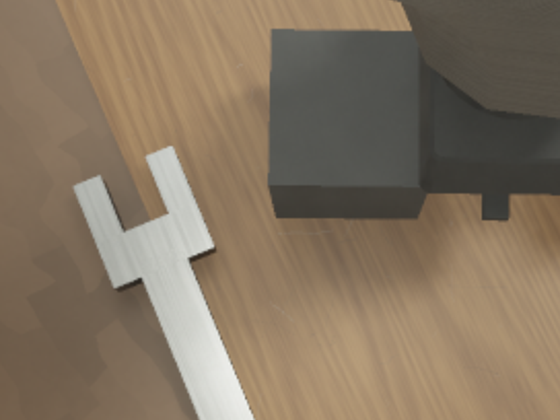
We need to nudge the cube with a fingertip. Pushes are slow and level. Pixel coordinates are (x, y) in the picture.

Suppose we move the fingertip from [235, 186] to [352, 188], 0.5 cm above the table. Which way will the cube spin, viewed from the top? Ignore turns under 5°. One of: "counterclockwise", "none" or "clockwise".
counterclockwise
